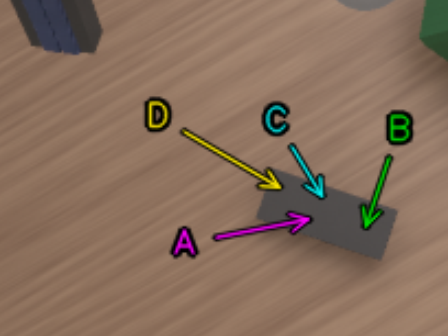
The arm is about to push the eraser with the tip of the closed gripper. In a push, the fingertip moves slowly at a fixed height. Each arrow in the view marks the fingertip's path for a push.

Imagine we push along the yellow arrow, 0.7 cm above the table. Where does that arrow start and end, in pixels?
From (183, 131) to (279, 187)

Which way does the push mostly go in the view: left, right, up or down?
right

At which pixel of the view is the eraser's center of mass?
(327, 215)

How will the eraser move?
It slides along with almost no turn.
